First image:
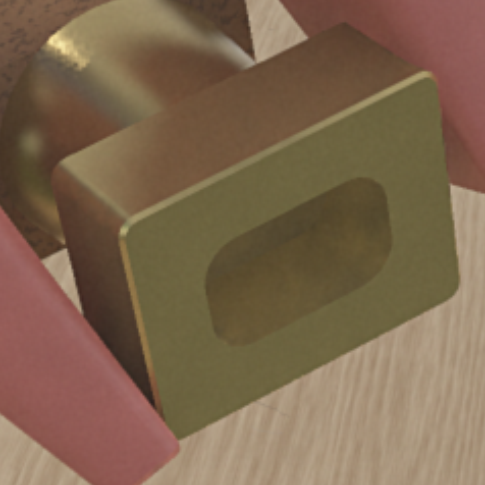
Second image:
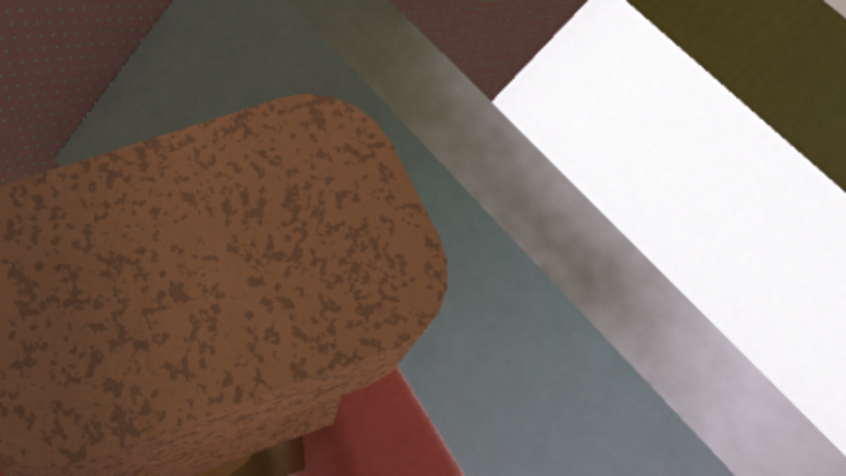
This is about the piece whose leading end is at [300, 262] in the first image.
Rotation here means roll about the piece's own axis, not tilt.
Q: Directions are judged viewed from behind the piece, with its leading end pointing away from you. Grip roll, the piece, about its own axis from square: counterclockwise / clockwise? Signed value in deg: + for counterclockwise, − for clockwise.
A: 17
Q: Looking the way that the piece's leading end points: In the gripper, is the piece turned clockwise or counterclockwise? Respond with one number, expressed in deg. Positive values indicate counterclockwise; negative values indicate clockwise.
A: 17
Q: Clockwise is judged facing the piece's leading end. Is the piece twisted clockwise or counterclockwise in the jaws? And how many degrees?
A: clockwise, 17°
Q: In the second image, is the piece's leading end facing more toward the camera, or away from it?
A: away
